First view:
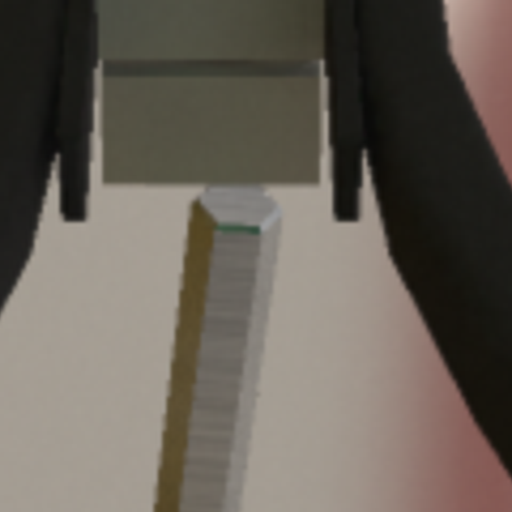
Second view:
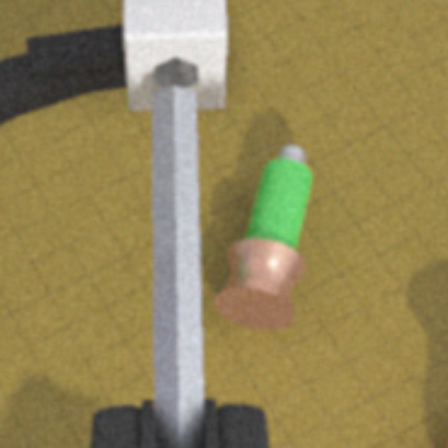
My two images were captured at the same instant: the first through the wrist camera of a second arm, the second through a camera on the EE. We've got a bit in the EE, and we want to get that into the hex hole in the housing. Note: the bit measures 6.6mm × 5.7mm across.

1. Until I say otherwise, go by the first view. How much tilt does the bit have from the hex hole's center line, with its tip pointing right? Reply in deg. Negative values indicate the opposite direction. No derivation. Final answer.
6.0

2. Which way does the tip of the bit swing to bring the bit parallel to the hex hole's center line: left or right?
left

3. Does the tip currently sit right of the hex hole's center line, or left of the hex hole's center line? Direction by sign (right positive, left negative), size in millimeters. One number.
2

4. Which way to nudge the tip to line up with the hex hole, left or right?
left

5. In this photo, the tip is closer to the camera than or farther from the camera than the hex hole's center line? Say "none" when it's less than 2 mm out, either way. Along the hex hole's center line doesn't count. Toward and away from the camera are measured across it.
none
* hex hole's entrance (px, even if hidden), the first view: (211, 129)
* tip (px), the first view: (238, 202)
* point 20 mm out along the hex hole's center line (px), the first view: (212, 352)
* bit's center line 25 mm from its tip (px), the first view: (202, 465)
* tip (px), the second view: (173, 98)
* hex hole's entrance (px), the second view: (176, 75)
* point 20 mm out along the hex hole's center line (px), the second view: (178, 190)
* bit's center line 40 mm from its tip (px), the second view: (178, 372)
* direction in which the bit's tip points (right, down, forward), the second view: [0.00, -0.92, 0.39]
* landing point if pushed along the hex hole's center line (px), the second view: (173, 65)
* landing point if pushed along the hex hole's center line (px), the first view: (238, 132)
